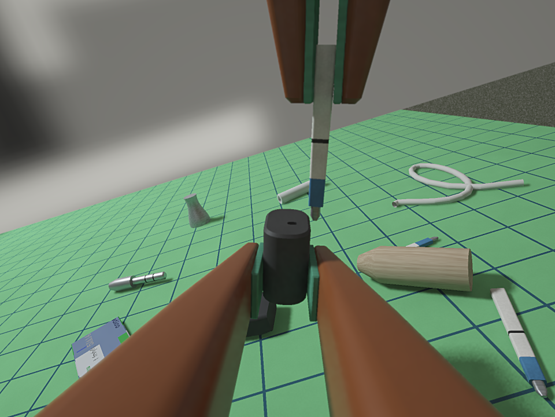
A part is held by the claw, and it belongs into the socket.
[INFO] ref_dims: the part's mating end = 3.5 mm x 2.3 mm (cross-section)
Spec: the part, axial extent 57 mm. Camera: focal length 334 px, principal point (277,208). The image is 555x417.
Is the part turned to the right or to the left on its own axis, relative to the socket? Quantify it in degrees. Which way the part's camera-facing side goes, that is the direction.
Hard to tell from this view: somewhere between 32° left and 15° right. A closer look or another angle would help.

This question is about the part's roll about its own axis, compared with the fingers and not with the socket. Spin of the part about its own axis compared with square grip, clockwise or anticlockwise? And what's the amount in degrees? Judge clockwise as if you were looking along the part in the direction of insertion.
Unclear from this view: somewhere between 18° clockwise and 29° anticlockwise. A closer look or another angle would help.

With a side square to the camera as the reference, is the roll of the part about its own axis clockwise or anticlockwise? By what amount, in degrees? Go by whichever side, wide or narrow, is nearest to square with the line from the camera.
Hard to tell from this view: probably between 9° clockwise and 38° anticlockwise. I'd look again from closer, or from another side.

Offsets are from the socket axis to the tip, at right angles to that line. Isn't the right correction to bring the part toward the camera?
No

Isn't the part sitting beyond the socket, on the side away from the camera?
No

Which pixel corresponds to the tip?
(314,220)

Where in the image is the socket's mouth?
(292,223)

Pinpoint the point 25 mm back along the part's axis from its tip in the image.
(319,150)

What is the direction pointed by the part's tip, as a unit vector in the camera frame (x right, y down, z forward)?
[-0.03, 0.94, 0.34]

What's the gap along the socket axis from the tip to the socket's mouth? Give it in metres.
0.0023 m

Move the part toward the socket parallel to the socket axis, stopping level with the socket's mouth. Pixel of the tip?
(314,226)

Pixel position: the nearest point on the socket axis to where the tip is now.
(292,217)

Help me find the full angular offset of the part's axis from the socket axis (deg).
1°
